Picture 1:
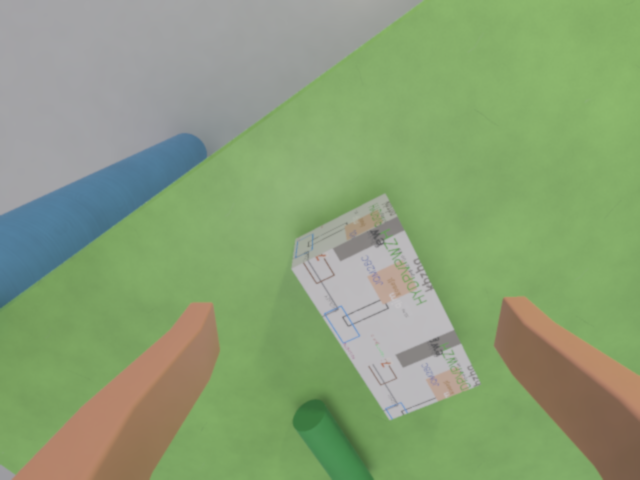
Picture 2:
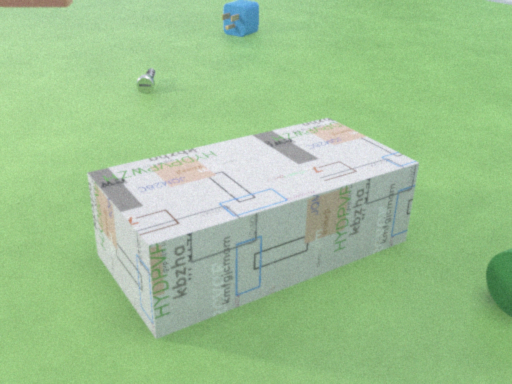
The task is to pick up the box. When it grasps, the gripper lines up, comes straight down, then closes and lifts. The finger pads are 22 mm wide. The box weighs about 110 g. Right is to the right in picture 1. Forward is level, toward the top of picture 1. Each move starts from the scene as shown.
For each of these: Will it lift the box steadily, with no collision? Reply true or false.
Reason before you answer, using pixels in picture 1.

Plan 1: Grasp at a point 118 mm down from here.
Open fingertips: (261, 216) and (420, 213)
Their height above the table: 16 mm
Way in: clear.
The fingers overlap it by 29 mm from their tips.
They meet a corner or a slope.
That's too steep for friction to hold.
Answer: false

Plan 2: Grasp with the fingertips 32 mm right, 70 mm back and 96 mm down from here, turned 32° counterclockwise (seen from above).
Open fingertips: (323, 361) and (459, 290)
Their height above the table: 38 mm
Way in: clear.
The fingers overlap it by 7 mm from their tips.
Width at the pads: 69 mm
Once gripped, the pads press on it head-on.
Weight: about 110 g
Center of mass: (387, 311), 1 mm horizontally from the middle of where it's gripped
The pads can hold that.
Answer: true

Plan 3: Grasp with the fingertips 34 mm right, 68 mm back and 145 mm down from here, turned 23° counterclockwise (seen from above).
Open fingertips: (320, 309) and (444, 262)
Their height above the table: -11 mm
Way in: a finger hits the table at (445, 256).
Answer: false

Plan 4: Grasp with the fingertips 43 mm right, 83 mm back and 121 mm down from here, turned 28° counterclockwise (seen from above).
Open fingertips: (335, 348) and (462, 291)
Their height above the table: 13 mm
Way in: clear.
The fingers overlap it by 32 mm from their tips.
Width at the pads: 68 mm
Once gripped, the pads press on it head-on.
Weight: about 110 g
Center of mass: (387, 311), 18 mm horizontally from the middle of where it's gripped
The pads can hold that.
Answer: true

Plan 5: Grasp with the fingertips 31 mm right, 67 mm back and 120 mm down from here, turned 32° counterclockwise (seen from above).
Open fingertips: (322, 334) and (447, 267)
Their height above the table: 13 mm
Way in: clear.
The fingers overlap it by 31 mm from their tips.
Width at the pads: 70 mm
Once gripped, the pads press on it about 5° from head-on.
Weight: about 110 g
Center of mass: (387, 311), 2 mm horizontally from the middle of where it's gripped
The pads can hold that.
Answer: true

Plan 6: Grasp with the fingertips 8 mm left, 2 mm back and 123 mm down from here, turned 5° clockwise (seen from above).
Open fingertips: (249, 211) and (405, 220)
Their height above the table: 11 mm
Way in: a finger hits the box at (415, 252).
Answer: false
